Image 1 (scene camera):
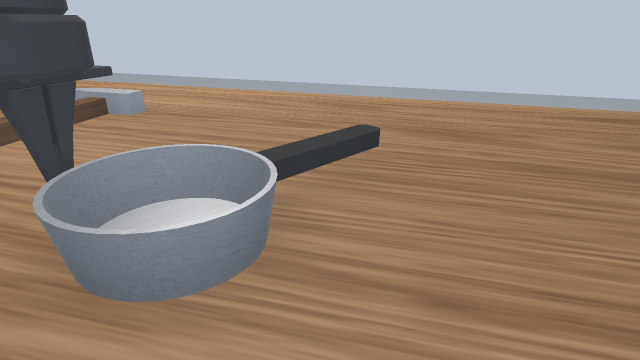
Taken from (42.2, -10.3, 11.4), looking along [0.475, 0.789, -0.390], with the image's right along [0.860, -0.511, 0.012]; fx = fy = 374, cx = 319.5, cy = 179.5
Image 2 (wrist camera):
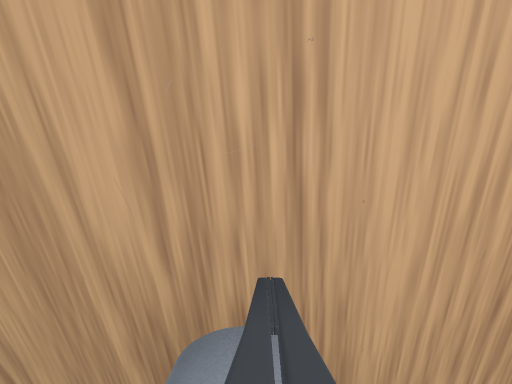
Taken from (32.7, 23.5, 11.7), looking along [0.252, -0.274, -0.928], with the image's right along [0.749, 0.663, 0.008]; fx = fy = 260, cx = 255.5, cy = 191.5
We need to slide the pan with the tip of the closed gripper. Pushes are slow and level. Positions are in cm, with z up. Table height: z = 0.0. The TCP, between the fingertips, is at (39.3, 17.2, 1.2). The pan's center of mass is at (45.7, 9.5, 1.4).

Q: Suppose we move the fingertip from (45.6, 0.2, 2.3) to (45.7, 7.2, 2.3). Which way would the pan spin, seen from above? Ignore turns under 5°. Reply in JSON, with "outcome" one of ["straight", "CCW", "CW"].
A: {"outcome": "straight"}
